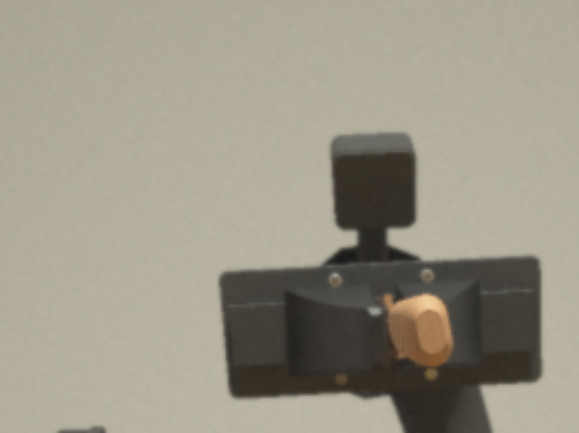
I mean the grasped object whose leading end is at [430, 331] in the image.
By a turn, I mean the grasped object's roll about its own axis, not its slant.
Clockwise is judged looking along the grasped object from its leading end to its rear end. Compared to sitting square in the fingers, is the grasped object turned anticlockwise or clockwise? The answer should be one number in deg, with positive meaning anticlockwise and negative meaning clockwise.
9
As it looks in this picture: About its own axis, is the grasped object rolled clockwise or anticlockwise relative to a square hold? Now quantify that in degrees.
9 degrees anticlockwise
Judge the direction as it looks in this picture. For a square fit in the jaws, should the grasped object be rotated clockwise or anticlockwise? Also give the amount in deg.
9 degrees clockwise
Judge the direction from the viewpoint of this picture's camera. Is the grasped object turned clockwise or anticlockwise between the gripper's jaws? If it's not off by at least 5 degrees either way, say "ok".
Anticlockwise
